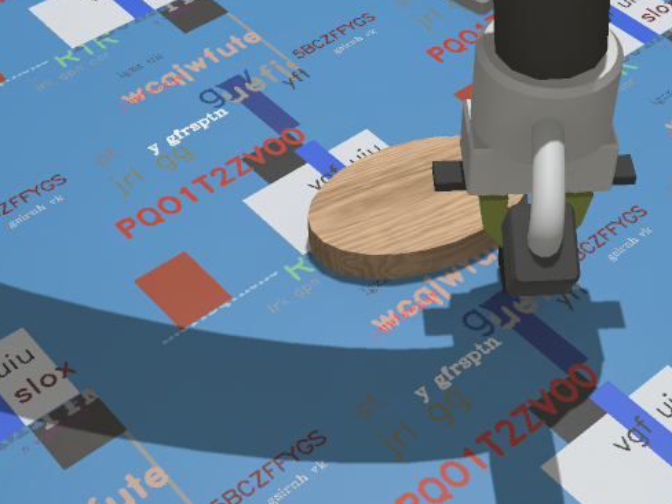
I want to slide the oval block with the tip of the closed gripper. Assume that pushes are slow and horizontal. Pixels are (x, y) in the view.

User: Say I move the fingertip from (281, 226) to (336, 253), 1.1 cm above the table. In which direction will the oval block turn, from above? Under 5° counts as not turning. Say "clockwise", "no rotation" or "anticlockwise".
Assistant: anticlockwise
